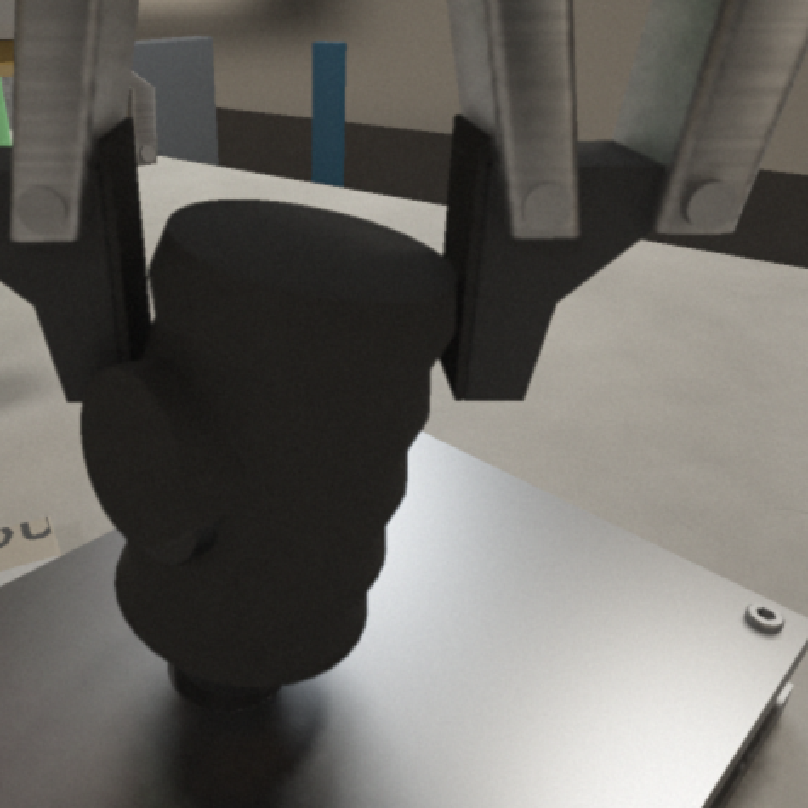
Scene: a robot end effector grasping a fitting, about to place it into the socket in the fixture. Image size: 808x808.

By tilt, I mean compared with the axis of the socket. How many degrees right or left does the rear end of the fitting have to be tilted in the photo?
10.7° left.
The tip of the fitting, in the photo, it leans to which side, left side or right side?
left
